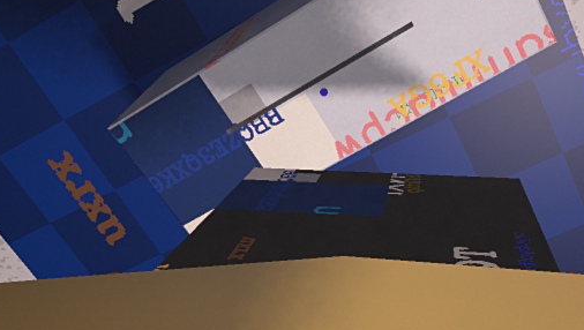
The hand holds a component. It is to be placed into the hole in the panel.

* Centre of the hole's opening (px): [316, 80]
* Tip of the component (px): [384, 174]
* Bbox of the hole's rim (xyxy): [229, 23, 410, 132]
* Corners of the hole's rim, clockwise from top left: [229, 128], [407, 23], [410, 28], [232, 132]
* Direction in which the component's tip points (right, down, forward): [0.12, -0.33, 0.94]
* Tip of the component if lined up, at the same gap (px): [304, 132]
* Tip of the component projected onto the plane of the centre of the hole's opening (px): [380, 115]
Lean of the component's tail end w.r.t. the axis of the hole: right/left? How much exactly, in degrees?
Left, 6°
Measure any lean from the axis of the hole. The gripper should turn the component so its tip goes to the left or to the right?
So the tip goes to the left.
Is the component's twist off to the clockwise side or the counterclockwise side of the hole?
clockwise
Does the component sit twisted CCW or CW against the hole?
It sits twisted 31° CW.
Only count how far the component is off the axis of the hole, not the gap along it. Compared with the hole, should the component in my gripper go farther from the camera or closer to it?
It should go closer to the camera.
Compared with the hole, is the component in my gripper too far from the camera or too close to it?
It's too far from the camera.
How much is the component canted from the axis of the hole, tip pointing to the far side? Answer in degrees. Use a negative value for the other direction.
+7
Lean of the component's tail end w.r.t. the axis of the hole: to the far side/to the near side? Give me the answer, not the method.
Near side
